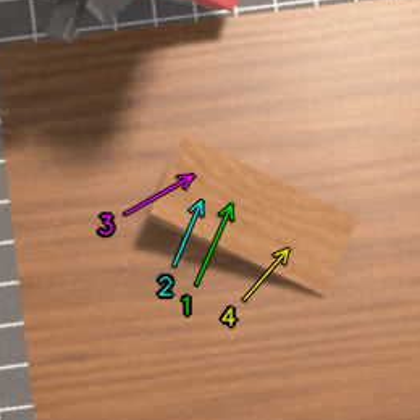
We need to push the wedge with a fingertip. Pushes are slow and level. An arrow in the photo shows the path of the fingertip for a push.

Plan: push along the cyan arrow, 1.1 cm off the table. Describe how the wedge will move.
It slides, and turns clockwise by about 25° (seen from above).
